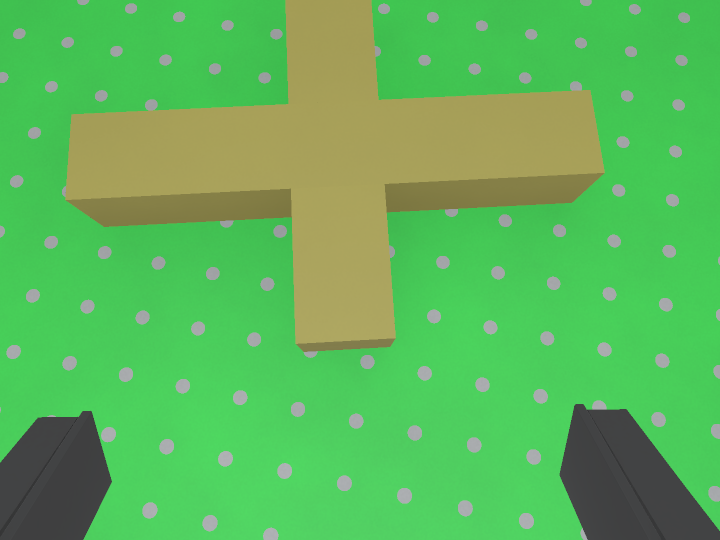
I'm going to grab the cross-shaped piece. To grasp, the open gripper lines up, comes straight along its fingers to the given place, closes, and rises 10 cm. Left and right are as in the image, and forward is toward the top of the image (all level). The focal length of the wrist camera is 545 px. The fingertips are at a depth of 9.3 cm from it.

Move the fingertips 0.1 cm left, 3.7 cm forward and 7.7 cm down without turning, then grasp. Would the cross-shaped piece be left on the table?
No

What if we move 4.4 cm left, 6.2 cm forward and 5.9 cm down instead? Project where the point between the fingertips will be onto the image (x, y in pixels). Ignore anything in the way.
(199, 211)

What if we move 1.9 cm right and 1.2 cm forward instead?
(441, 374)

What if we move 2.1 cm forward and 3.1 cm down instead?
(341, 340)

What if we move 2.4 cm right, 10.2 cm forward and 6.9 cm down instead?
(417, 111)
